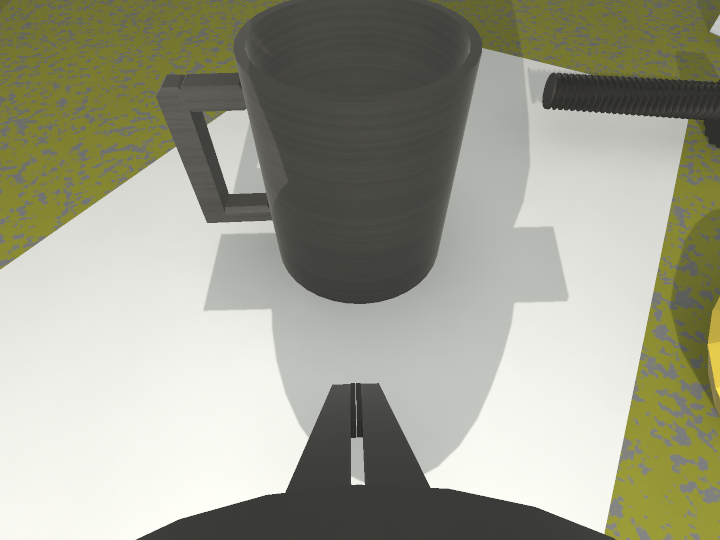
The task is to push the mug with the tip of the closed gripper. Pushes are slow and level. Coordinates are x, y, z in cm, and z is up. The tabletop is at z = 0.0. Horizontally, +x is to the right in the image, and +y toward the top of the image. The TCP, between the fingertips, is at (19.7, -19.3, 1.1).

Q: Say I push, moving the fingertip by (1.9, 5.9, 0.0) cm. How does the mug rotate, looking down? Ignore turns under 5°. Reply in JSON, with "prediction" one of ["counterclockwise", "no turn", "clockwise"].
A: {"prediction": "counterclockwise"}

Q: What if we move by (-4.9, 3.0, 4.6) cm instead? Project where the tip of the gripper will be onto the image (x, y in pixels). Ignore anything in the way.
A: (192, 234)
